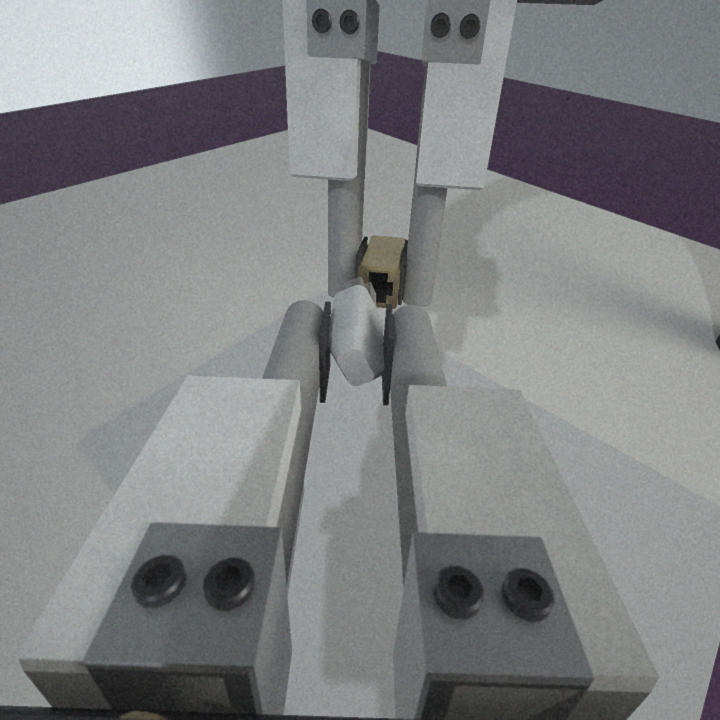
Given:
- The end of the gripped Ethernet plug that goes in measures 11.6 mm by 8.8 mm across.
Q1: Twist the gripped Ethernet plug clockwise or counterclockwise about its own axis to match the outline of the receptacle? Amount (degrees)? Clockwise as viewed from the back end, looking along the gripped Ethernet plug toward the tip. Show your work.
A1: Across its tip, its midline runs from (348, 297) to (370, 288)
Matched to the receptacle, that would run from (347, 292) to (371, 293)
So it's rolled about 27° counterclockwise
Answer: Clockwise, 27°
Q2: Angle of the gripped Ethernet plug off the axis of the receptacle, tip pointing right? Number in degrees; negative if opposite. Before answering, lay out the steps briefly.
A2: Tip at (359, 292)
30 mm back along its center line: (357, 333)
If it were straight, that would be at (345, 331)
The difference has a component of 12.1 px right
At about 3.26 px/mm, that's 12.1 / 3.26 = 3.7 mm
Its back end leans asin(3.7 / 30) = 7° that way, so its tip points left
Answer: -7
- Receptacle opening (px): (377, 287)
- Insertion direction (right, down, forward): [0.14, -0.51, 0.85]
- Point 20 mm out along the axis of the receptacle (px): (371, 310)
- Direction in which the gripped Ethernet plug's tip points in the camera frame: [0.01, -0.53, 0.85]
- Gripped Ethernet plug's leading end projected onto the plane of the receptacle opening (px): (361, 286)
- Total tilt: 7°
